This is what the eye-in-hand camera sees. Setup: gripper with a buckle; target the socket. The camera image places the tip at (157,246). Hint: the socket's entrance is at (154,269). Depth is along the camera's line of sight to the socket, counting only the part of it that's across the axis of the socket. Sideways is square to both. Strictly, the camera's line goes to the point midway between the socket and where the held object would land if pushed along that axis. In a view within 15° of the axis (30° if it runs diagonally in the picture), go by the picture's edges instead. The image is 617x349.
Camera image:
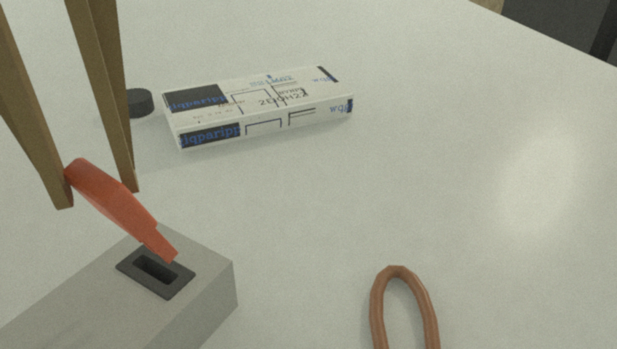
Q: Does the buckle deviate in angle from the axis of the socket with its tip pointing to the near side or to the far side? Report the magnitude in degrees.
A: Far side, 11°
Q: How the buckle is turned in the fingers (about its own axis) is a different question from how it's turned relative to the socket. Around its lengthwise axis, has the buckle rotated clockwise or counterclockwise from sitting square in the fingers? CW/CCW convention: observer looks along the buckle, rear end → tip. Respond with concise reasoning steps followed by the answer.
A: Across its tip, its midline runs from (152,252) to (162,241)
Square in the fingers, that would run from (151,249) to (164,243)
So it's rolled about 32° counterclockwise
Answer: Counterclockwise
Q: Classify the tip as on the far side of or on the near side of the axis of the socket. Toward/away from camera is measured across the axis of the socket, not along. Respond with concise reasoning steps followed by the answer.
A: Tip at (157,246), socket at (154,269)
Gap along the axis ≈ 15.3 mm
Pushed straight in, it lands at (165,275)
Its miss has a component of 9.3 px to the near side
Scale that way ≈ 1.95 px/mm
Offset = 9.3 / 1.95 = 4.8 mm
Answer: Near side
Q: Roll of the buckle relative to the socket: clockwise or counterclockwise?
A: Clockwise
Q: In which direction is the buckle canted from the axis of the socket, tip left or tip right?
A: Right
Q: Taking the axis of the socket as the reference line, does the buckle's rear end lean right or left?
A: Left
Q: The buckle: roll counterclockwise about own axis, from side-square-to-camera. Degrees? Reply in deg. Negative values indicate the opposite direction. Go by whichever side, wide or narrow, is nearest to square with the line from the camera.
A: +7
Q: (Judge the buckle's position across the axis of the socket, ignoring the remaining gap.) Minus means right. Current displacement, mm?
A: -3.1 mm
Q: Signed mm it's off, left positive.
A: -3.1 mm
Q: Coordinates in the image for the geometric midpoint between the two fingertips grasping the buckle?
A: (100,197)
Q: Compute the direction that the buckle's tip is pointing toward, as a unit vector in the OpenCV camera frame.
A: [0.18, 0.57, 0.80]
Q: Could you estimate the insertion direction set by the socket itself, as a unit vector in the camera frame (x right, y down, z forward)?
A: [-0.01, 0.80, 0.60]
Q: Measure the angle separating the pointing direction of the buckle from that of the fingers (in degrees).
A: 21°
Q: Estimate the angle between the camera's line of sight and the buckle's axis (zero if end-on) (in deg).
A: 39°
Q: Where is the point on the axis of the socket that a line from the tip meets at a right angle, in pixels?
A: (146,240)
